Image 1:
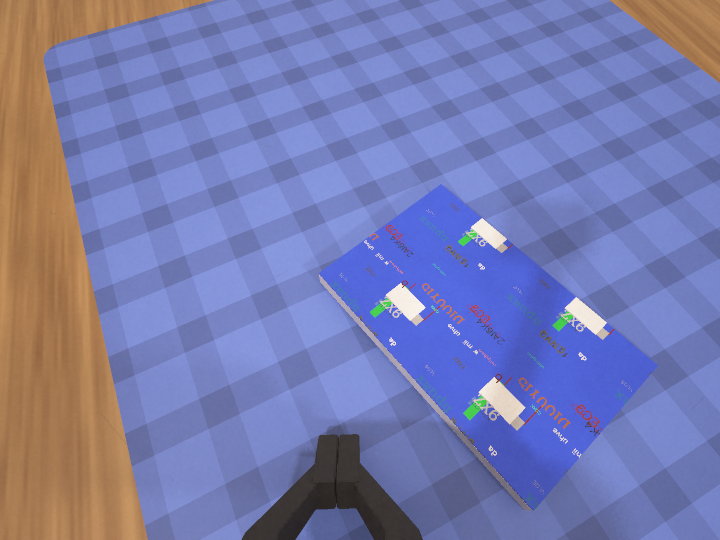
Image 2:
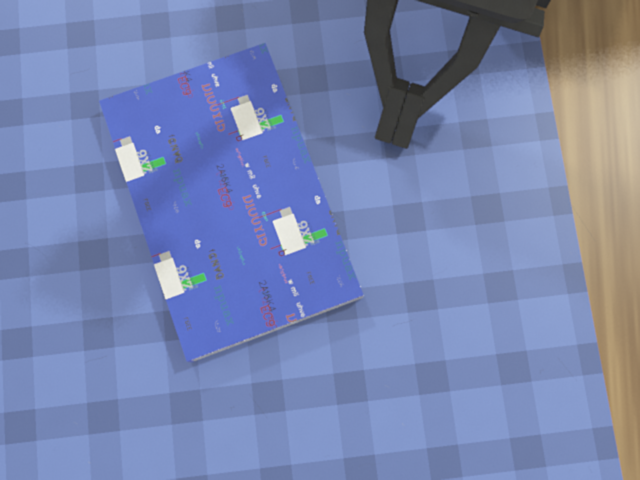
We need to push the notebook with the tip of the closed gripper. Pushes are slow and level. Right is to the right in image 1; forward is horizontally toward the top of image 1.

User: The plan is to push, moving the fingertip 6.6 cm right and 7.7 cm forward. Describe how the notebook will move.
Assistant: It slides, and turns clockwise by about 20° (seen from above).

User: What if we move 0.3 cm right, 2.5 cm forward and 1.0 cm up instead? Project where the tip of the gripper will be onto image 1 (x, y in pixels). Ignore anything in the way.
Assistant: [345, 385]

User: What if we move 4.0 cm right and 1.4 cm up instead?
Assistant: [434, 443]
